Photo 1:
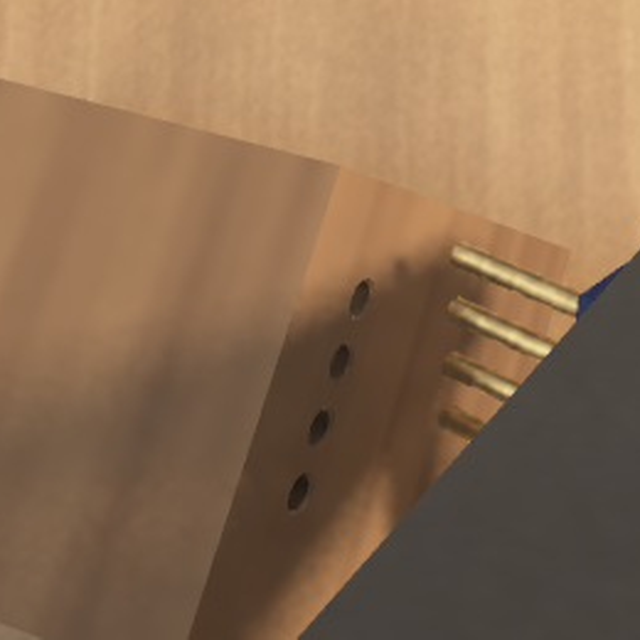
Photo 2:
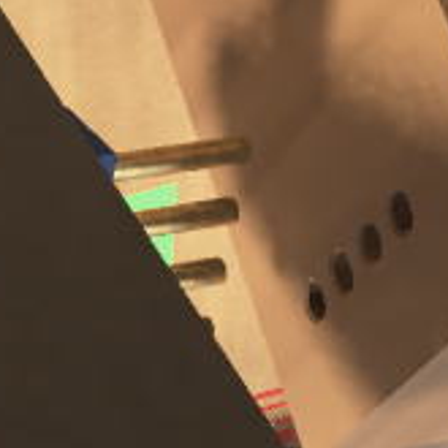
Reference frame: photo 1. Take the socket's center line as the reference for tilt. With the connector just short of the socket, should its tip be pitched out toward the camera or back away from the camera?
Out toward the camera

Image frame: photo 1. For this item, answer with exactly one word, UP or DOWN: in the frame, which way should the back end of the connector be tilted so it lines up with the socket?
UP

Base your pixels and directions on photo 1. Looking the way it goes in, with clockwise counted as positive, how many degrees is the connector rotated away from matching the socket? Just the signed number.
-33

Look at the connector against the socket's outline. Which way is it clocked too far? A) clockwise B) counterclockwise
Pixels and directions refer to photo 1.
B

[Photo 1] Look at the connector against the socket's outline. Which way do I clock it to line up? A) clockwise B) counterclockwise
A

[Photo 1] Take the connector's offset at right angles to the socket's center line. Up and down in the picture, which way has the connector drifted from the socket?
Up

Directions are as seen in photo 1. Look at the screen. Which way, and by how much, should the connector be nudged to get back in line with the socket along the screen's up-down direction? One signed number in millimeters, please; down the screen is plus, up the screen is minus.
+4.8 mm

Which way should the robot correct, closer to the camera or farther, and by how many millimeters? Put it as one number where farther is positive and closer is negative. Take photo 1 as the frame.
-3.3 mm

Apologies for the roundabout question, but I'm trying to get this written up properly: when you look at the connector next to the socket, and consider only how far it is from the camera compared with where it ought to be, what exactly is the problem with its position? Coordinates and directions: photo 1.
It's too far from the camera

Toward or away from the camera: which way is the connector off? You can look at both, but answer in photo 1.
Away from the camera
